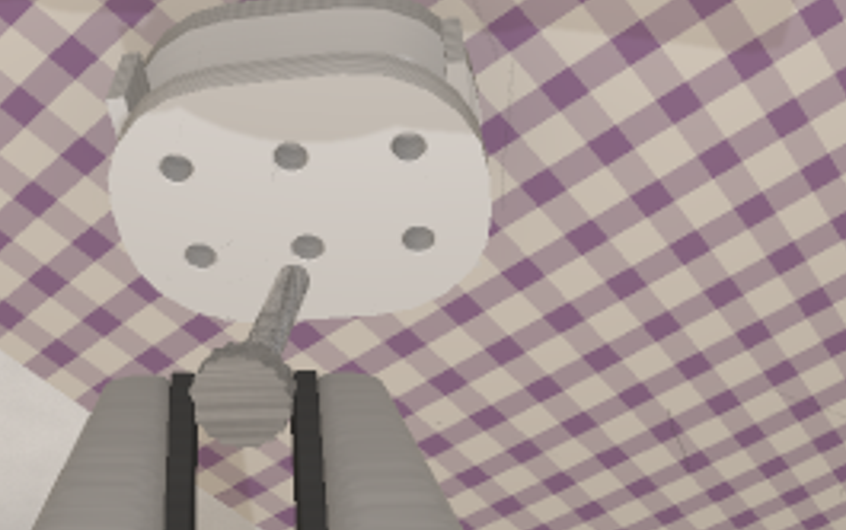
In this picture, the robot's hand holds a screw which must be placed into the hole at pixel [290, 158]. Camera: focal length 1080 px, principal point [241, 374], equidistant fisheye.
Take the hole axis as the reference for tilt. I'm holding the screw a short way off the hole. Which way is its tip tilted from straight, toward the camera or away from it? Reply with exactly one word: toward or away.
away
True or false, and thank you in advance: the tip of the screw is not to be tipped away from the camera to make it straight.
True
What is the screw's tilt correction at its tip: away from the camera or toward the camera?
The tip needs 20° toward the camera.
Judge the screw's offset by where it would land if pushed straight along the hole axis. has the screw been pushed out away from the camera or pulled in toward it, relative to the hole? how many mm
pulled in toward the camera, 7 mm
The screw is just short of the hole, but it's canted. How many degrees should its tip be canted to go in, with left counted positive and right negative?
+7°
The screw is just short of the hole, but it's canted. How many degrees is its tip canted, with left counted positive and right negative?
-7°
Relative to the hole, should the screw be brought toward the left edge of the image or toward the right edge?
It should be brought toward the left edge.
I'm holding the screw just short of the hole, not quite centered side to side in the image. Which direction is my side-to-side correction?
Leftward.
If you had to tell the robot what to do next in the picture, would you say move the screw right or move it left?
I'd say move it left.
